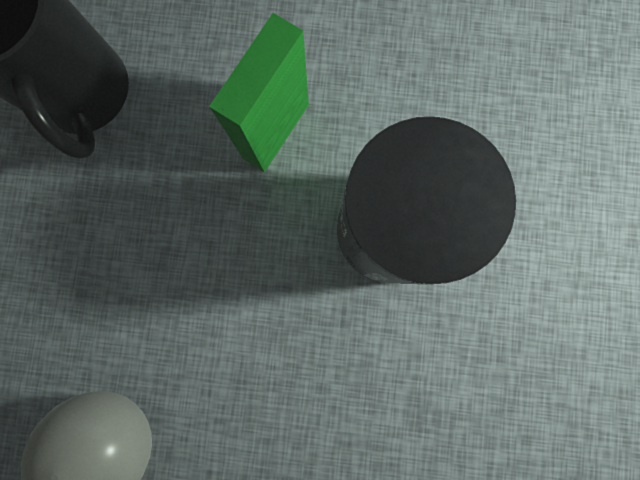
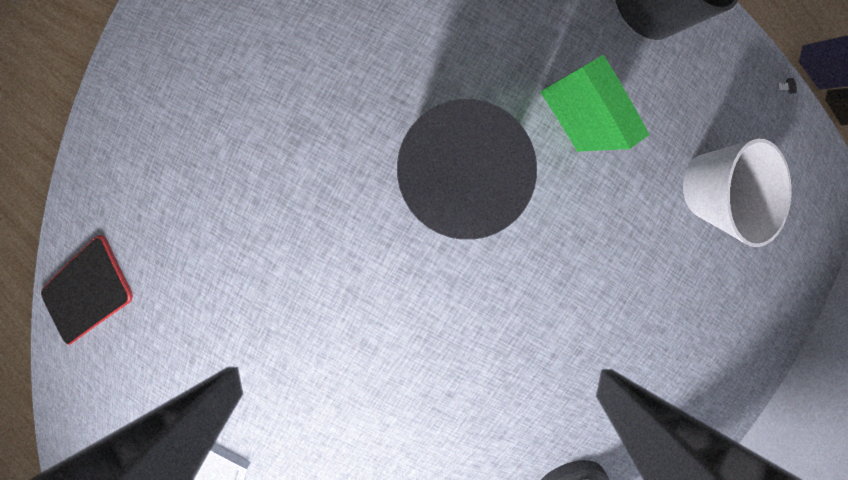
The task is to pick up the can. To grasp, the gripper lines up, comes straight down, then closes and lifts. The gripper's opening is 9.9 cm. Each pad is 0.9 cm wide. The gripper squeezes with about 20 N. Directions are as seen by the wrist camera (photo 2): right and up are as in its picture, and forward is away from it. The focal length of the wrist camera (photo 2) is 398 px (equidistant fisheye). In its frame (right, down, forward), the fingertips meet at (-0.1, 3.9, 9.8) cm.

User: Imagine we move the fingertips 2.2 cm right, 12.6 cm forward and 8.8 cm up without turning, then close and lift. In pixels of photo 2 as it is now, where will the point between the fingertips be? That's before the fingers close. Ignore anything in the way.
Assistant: (460, 155)

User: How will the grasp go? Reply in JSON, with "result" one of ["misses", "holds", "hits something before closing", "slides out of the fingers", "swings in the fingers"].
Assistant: {"result": "holds"}
